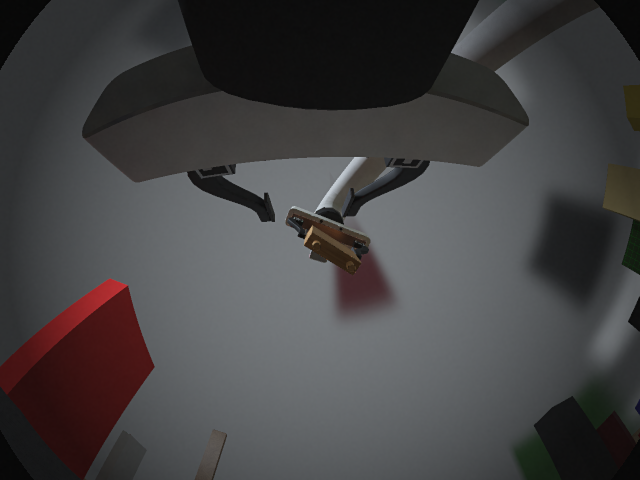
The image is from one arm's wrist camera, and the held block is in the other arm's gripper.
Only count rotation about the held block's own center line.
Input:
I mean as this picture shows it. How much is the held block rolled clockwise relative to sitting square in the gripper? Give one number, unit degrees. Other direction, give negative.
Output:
11
